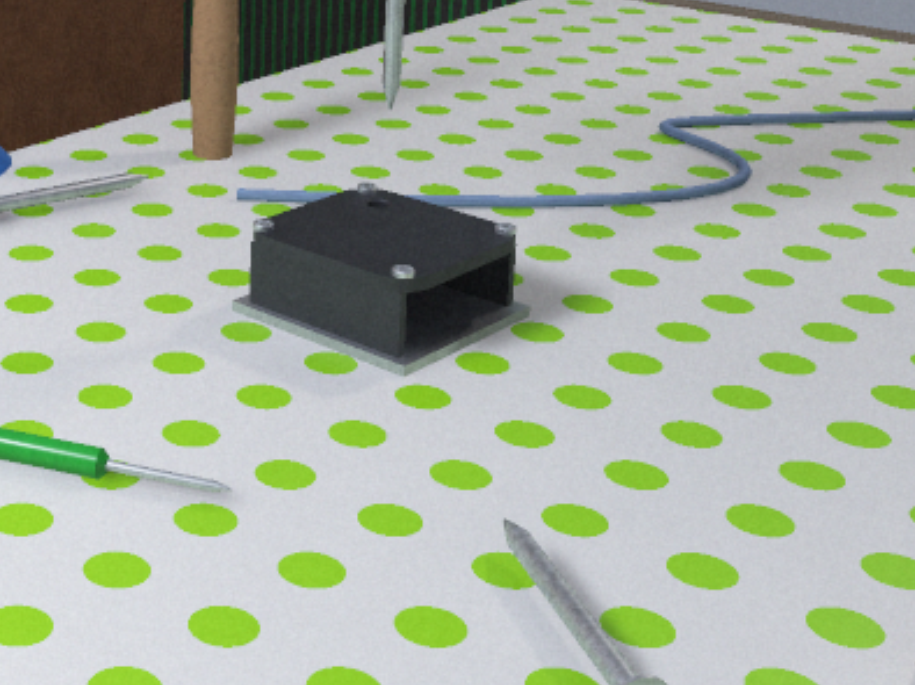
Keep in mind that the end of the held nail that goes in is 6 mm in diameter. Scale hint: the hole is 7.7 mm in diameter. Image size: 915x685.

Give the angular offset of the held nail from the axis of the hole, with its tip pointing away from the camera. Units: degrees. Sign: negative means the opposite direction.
-6
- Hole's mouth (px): (378, 203)
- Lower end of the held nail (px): (390, 109)
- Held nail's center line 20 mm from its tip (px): (393, 49)
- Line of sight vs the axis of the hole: 71°
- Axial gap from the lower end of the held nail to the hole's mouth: 33.4 mm
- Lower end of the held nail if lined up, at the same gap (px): (382, 107)
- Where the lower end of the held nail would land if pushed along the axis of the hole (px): (385, 206)
